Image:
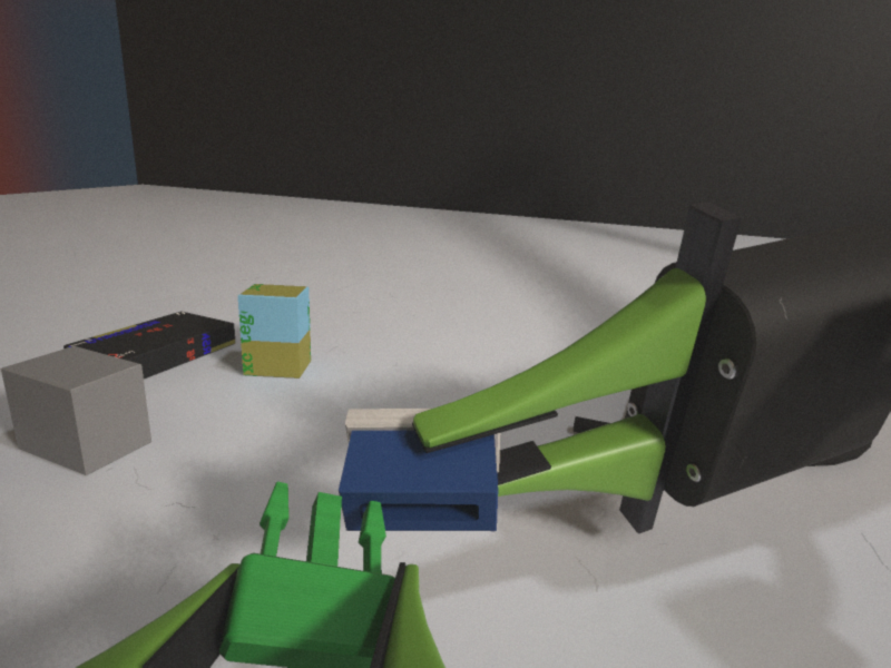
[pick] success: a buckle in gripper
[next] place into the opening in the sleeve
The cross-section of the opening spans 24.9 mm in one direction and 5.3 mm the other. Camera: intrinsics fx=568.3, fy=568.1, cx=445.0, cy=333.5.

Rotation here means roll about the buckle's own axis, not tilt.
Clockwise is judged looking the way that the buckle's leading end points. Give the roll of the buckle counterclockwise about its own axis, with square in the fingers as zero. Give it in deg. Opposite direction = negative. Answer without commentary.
-25
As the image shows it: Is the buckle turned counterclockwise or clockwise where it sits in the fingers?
clockwise
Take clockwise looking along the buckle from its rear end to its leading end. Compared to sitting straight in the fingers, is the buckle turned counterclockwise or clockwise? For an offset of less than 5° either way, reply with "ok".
clockwise
